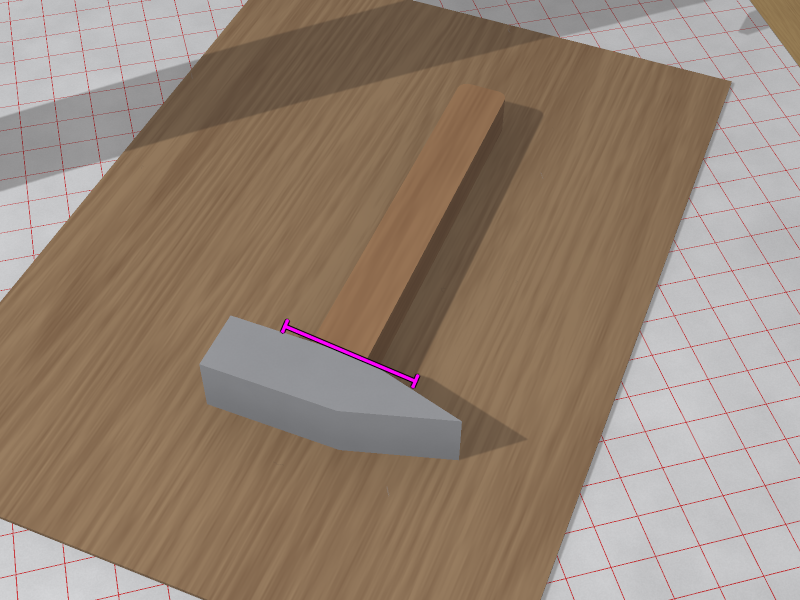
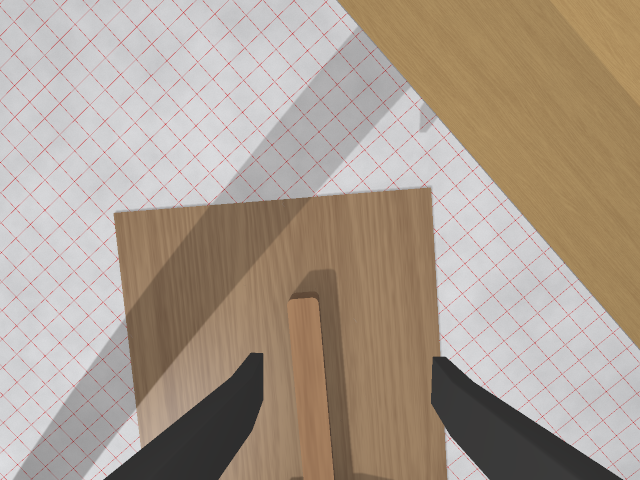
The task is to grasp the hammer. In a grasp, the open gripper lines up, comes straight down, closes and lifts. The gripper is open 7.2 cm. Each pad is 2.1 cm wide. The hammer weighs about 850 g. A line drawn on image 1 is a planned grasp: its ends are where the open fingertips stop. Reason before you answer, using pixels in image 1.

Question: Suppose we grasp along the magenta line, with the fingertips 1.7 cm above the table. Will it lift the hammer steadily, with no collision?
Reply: Open fingertips: (284, 326) and (415, 381)
Way in: clear.
The fingers overlap it by 1.5 cm from their tips.
Width at the pads: 3.5 cm
Once gripped, the pads press on it head-on.
Weight: about 850 g
Center of mass: (324, 372), 1.4 cm horizontally from the middle of where it's gripped
The pads can hold that.
Answer: Yes.
